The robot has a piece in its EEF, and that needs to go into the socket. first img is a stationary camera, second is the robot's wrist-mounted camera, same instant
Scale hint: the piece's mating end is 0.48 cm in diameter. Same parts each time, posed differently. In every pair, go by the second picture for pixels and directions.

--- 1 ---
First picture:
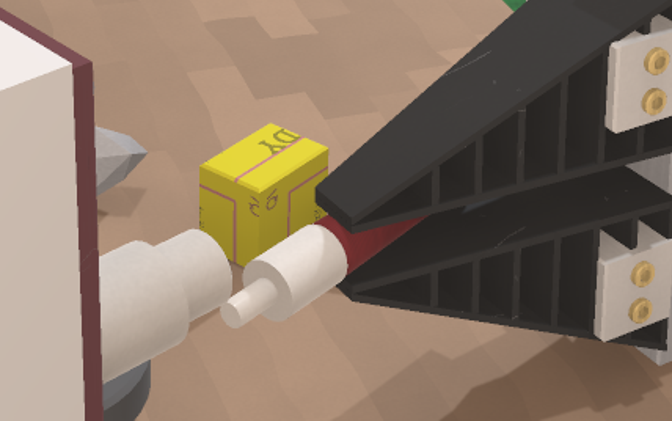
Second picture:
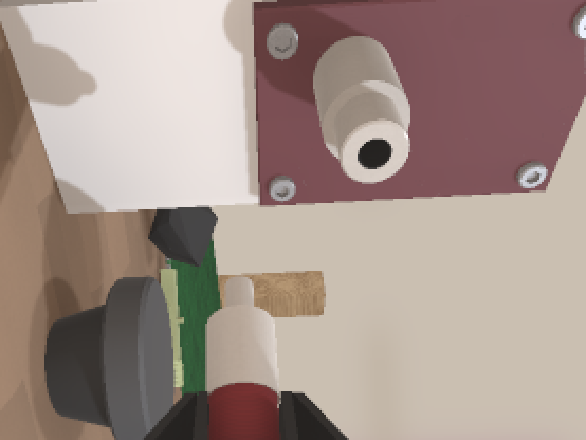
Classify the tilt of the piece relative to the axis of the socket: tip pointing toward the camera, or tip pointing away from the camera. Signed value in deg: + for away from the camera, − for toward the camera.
-6.1
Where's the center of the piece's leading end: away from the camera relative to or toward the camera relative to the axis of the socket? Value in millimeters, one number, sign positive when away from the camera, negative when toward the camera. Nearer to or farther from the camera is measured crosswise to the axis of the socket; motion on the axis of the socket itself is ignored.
10.0
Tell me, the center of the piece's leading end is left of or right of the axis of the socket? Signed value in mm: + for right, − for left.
-25.9
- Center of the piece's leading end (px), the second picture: (239, 284)
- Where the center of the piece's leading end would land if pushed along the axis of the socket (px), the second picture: (238, 226)

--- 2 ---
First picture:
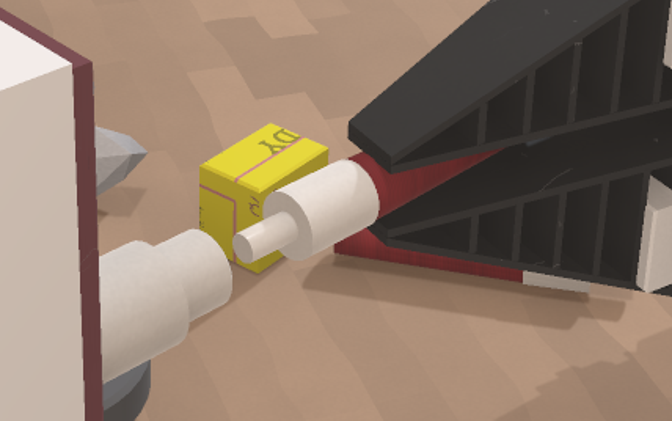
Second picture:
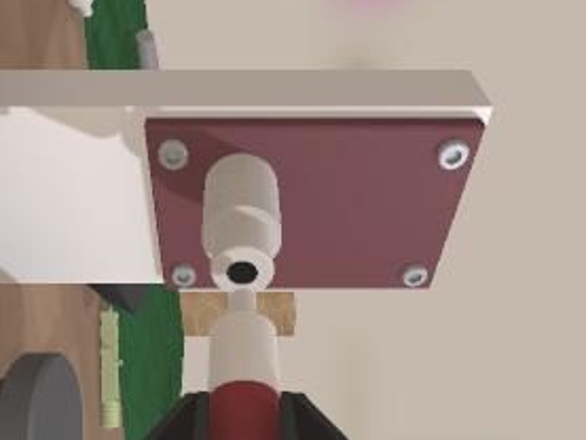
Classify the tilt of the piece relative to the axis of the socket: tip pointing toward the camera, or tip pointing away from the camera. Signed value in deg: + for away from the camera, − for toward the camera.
0.0
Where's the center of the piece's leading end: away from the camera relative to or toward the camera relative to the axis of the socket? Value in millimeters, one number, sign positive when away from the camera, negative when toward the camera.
0.0
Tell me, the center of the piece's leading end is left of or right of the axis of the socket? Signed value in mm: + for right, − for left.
0.0
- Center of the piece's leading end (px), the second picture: (242, 298)
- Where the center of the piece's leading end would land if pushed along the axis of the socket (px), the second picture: (242, 273)

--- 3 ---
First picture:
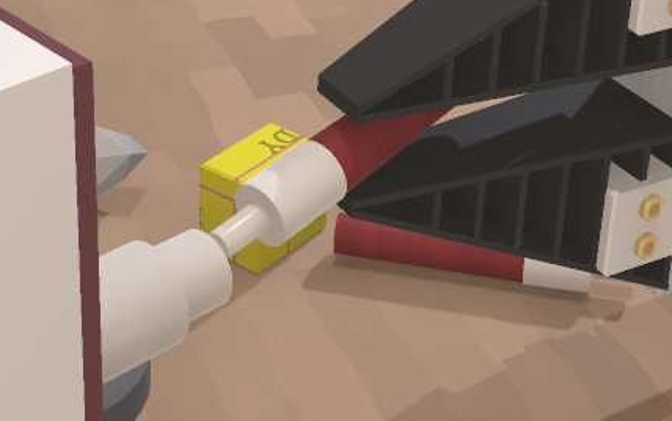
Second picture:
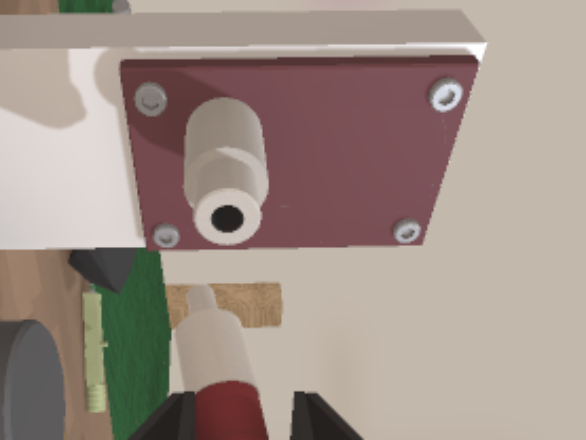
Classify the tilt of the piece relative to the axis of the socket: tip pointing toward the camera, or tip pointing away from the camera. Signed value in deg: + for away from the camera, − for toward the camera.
-2.7
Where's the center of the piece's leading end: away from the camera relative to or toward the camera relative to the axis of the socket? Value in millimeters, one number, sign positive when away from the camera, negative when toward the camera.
8.8
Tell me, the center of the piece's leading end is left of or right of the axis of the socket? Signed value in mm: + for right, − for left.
-5.0
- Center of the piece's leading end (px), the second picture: (199, 293)
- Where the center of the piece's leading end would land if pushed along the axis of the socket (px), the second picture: (200, 258)

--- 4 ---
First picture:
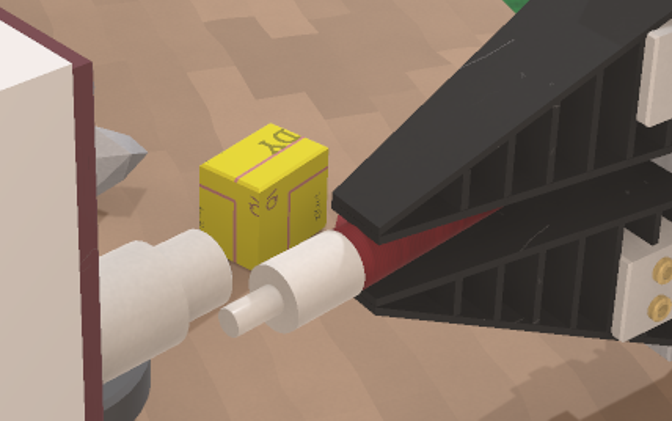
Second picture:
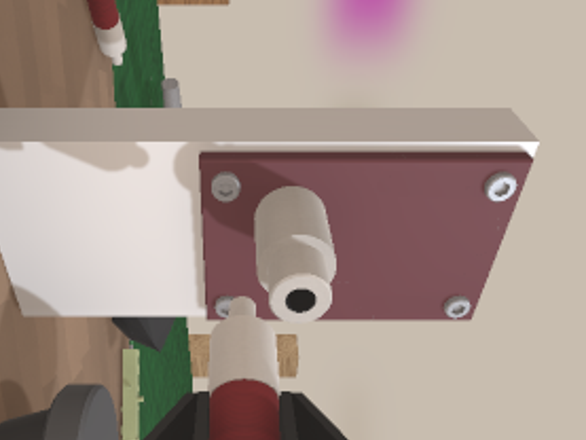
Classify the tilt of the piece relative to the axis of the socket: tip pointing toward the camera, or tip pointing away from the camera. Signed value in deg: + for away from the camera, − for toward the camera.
0.0
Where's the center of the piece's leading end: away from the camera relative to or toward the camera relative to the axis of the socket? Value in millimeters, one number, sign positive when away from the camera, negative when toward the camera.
-2.3
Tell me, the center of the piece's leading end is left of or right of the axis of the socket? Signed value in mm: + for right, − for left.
-10.7
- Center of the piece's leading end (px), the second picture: (242, 306)
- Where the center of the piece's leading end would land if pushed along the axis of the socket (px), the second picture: (242, 295)

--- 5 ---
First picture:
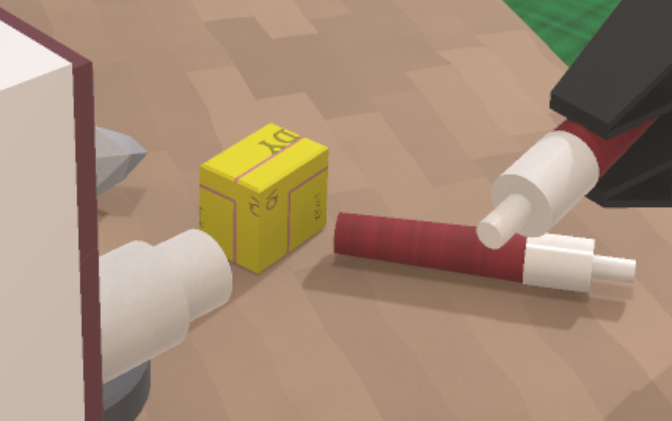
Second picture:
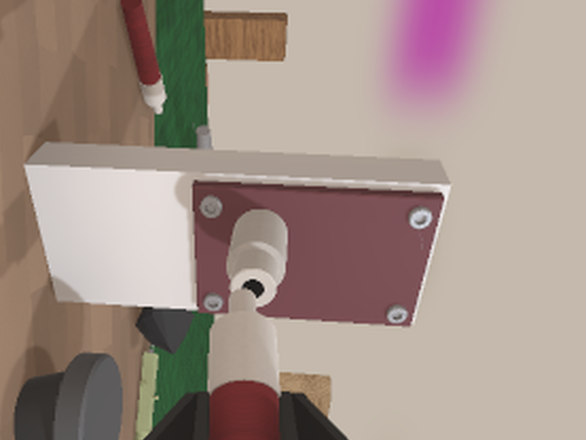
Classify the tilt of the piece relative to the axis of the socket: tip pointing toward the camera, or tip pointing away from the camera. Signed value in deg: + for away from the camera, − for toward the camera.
-7.8
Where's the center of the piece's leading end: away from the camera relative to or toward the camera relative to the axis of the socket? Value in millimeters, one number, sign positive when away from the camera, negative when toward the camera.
-22.3
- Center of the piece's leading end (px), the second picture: (242, 298)
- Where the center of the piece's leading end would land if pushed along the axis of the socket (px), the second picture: (257, 206)

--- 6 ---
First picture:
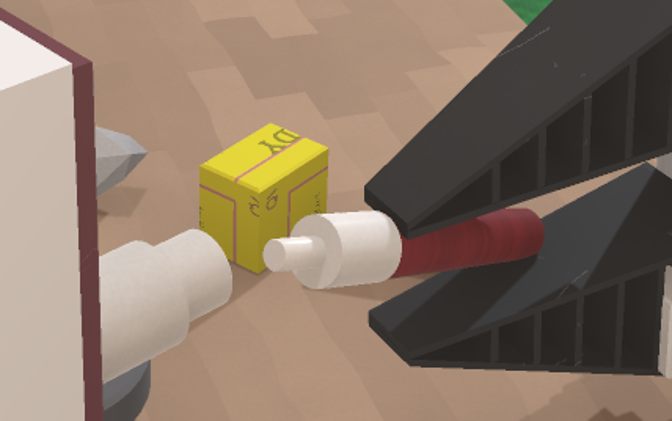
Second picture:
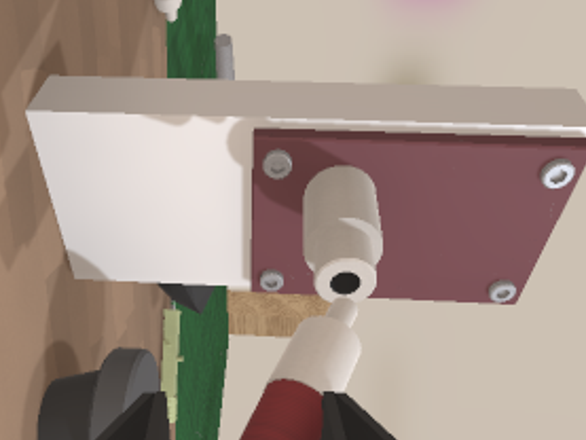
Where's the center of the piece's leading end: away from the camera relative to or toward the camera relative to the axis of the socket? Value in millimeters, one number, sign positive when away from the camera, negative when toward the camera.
-3.5
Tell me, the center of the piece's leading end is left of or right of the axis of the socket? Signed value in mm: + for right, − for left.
-0.3
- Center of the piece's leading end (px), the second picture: (345, 307)
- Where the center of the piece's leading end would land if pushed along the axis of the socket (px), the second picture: (342, 269)
